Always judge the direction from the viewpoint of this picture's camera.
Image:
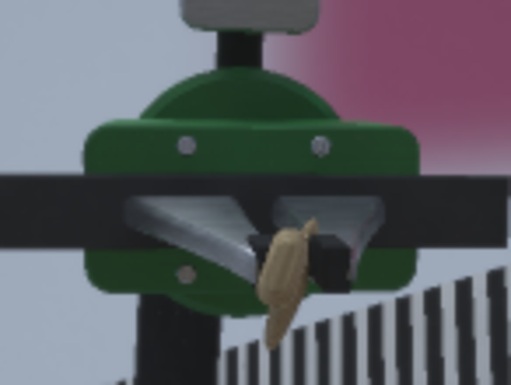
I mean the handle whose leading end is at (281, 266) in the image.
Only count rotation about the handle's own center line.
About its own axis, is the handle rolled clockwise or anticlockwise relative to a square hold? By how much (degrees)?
clockwise, 20°
